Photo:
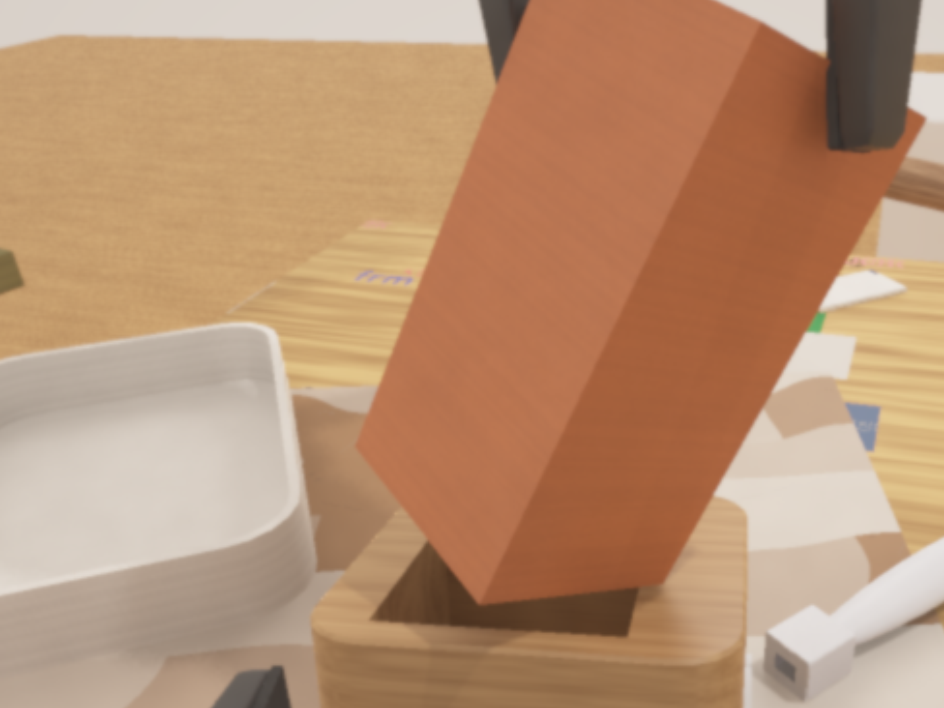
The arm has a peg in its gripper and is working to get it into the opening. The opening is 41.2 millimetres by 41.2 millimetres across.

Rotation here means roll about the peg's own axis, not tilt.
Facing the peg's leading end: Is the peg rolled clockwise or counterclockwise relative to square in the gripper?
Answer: Counterclockwise
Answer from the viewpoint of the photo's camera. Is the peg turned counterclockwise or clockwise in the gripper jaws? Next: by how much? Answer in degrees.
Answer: Clockwise, 3°
